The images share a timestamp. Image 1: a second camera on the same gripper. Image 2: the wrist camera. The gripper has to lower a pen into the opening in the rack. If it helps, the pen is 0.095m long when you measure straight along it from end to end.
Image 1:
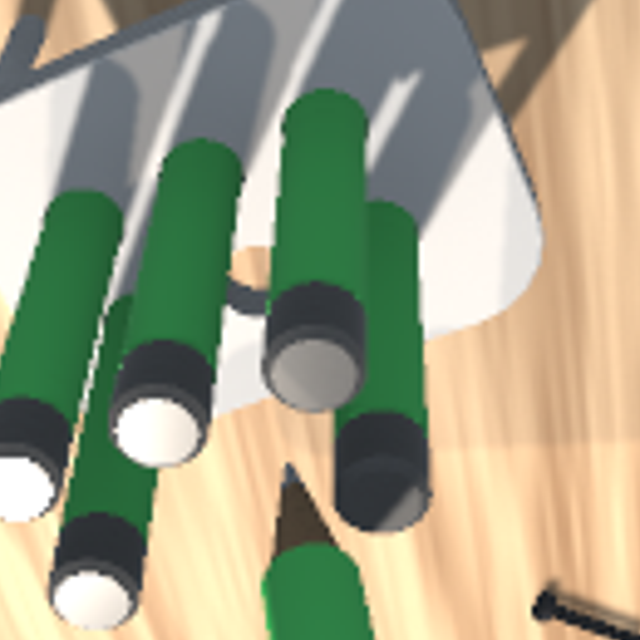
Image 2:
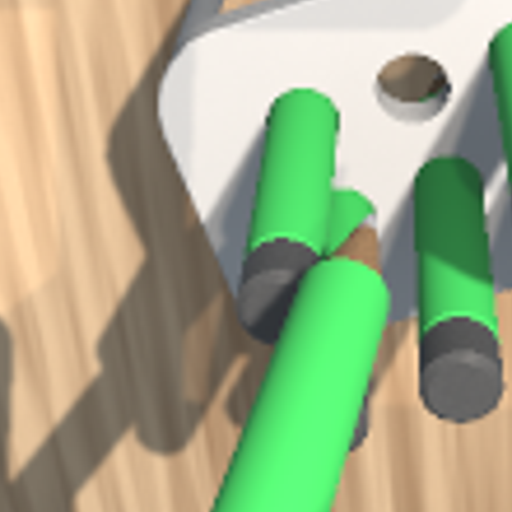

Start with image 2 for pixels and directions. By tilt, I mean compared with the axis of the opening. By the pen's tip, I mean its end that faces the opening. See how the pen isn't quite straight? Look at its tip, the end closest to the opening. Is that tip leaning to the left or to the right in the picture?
Right
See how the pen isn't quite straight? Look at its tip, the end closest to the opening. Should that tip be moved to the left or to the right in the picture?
Left
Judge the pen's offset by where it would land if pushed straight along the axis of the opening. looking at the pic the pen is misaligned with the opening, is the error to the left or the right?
to the left
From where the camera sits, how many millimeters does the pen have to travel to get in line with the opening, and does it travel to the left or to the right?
5 mm, to the right
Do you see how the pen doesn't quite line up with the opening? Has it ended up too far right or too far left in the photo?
It's ended up too far left.
